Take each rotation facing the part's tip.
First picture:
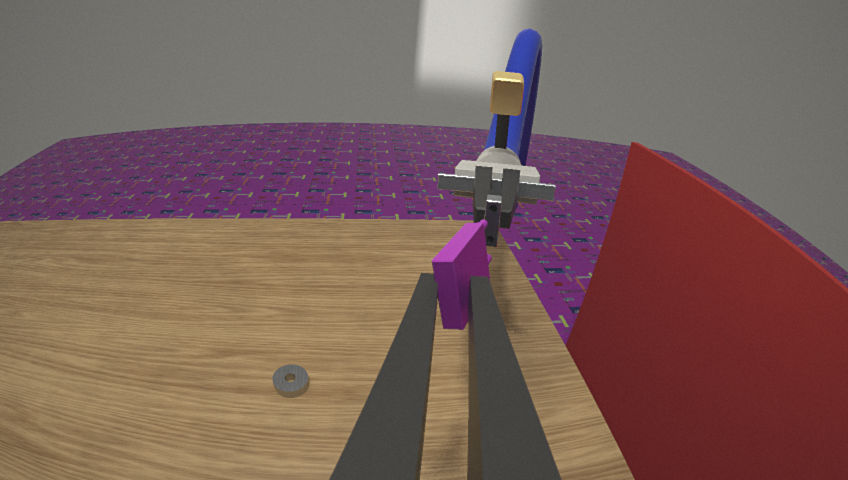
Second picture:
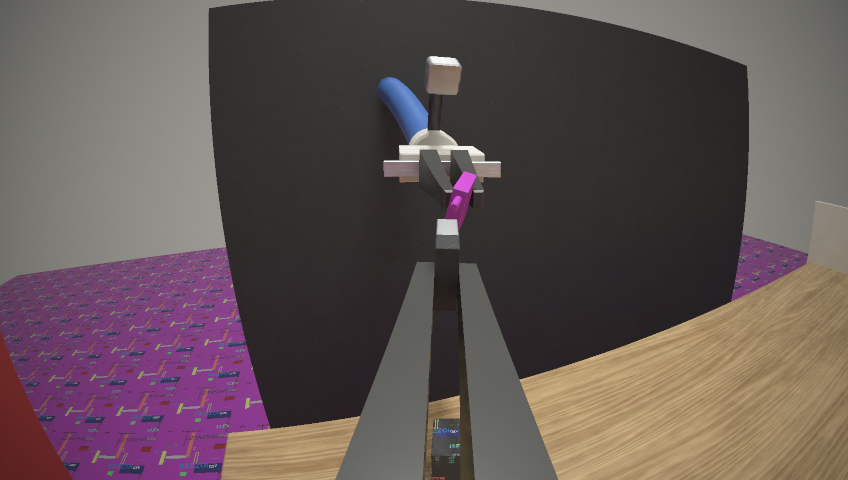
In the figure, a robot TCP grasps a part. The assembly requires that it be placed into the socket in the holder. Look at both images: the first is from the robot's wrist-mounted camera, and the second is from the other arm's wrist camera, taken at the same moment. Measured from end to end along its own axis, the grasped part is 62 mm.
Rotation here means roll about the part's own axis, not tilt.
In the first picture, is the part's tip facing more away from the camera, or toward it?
Away

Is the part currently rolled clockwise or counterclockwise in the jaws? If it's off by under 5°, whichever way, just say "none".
Clockwise
